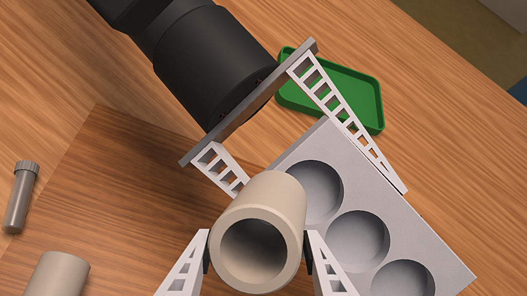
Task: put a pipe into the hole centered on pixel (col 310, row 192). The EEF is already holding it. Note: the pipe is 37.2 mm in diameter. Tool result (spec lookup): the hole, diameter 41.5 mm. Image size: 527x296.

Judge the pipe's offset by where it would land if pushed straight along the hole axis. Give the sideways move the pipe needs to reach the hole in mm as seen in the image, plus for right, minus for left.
+23.2 mm

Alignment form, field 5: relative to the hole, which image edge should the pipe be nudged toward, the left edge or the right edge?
Right edge

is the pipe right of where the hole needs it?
no

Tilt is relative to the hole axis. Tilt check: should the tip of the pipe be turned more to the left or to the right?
left

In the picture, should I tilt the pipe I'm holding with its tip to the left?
Yes

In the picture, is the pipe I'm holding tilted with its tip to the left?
No
